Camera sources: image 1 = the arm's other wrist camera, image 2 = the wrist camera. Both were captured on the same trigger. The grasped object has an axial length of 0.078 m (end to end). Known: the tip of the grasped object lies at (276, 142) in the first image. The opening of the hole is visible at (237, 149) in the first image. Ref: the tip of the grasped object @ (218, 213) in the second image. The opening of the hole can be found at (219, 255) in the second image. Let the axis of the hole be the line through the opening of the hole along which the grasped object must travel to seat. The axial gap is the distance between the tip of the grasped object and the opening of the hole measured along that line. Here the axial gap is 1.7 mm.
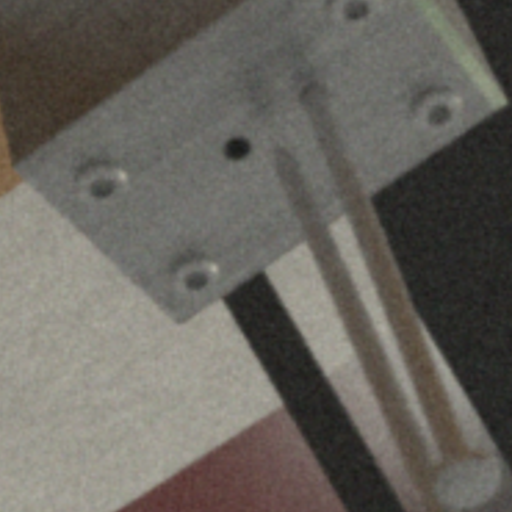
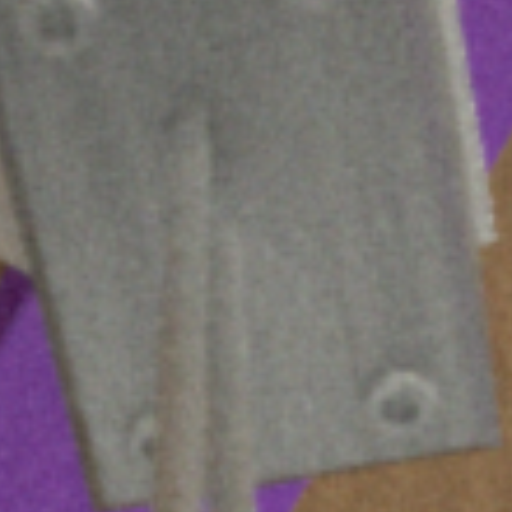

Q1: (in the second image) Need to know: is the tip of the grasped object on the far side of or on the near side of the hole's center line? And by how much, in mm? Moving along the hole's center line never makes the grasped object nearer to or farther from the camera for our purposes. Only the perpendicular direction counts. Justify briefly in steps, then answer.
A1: The second image: tip at (218, 213), hole at (219, 255)
The first image: tip at (276, 142), hole at (237, 149)
Let g be the gap along the axis, d the offset away from the second image's camera, and s the offset to the right in the second image
s ≈ -0.1 mm
In the second image it looks -2.4 mm out along the axis: 0.48 g + 0.88 d = -2.4
In the first image it looks 0.6 mm out along the axis: 0.6 g + 0.1 d + 0.79 s = 0.6
Solving: g = 1.7 mm, d = -3.7 mm
Answer: 3.7 mm to the near side

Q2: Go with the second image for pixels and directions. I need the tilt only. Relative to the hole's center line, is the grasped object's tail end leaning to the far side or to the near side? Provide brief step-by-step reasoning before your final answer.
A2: If it were straight, the grasped object would be seen about 28° from end-on
It's seen about 25° from end-on
Its tail end leans 28 - 25 = 3° to the near side, so its tip points to the far side
Answer: Near side

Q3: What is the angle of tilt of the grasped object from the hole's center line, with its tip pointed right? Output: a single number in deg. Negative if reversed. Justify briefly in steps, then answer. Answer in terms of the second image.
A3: Tip at (218, 213)
30 mm back along its center line: (229, 474)
If it were straight, that would be at (213, 495)
The difference has a component of 15.6 px right
At about 20.01 px/mm, that's 15.6 / 20.01 = 0.8 mm
Its tail end leans asin(0.8 / 30) = 2° that way, so its tip points left
Answer: -2

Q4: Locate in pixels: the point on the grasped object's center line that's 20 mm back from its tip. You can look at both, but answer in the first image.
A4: (337, 278)

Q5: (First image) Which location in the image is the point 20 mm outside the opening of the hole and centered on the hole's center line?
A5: (283, 284)

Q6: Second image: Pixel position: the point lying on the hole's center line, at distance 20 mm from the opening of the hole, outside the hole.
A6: (216, 435)

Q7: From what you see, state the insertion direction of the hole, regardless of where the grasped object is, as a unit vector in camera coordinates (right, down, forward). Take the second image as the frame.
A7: [0.02, -0.59, 0.81]

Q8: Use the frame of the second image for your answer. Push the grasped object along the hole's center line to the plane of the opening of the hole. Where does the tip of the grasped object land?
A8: (218, 199)

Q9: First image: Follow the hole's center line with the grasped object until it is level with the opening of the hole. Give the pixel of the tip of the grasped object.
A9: (272, 131)

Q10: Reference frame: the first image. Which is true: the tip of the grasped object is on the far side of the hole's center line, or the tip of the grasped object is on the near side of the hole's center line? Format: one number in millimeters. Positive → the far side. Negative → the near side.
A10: -0.5
